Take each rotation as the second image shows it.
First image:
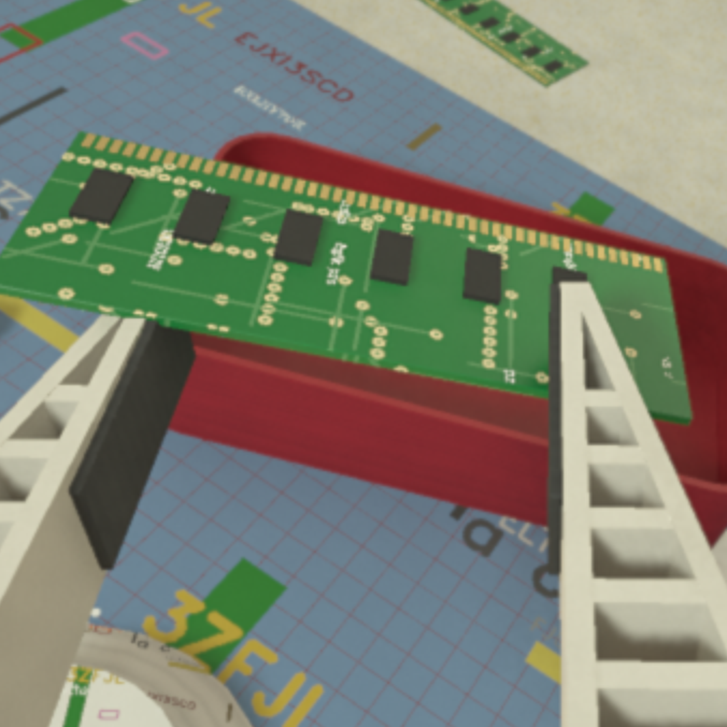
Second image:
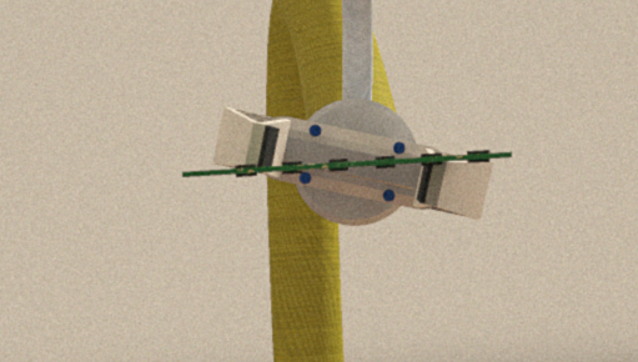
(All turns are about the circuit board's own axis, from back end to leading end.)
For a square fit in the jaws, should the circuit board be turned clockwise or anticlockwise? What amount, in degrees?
15.2° clockwise
